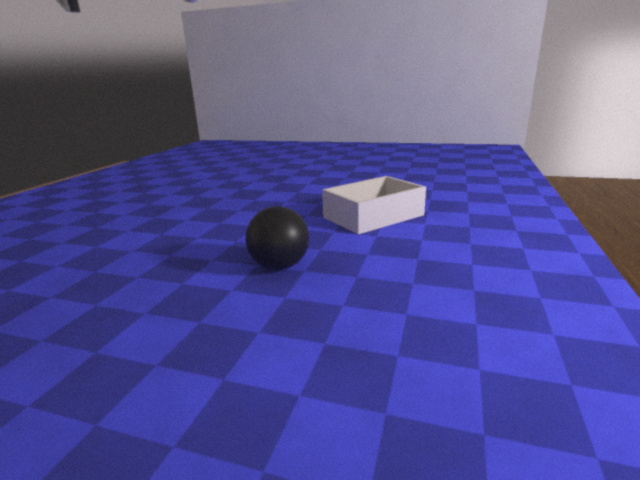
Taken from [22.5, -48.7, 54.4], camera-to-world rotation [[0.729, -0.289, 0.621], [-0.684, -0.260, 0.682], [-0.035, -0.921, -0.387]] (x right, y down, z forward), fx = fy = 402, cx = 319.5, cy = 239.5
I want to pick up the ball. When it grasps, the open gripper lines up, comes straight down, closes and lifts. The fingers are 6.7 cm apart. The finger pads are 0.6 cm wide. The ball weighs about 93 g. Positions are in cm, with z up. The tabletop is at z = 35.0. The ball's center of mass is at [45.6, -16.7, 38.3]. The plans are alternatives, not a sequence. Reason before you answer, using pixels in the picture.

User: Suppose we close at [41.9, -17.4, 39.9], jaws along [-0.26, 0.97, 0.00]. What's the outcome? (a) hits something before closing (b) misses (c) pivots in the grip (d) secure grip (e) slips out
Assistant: Open fingertips: [224, 229] and [277, 241]
Their height above the table: 4.9 cm
Way in: clear.
Between the pads: nothing. They close 0.6 cm to the side of it.
Answer: b

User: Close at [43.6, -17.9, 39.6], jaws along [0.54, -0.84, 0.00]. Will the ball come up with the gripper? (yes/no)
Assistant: Open fingertips: [236, 232] and [300, 236]
Their height above the table: 4.6 cm
Way in: clear.
The fingers overlap it by 1.4 cm from their tips.
They meet a corner or a slope.
That's too steep for friction to hold.
Answer: no
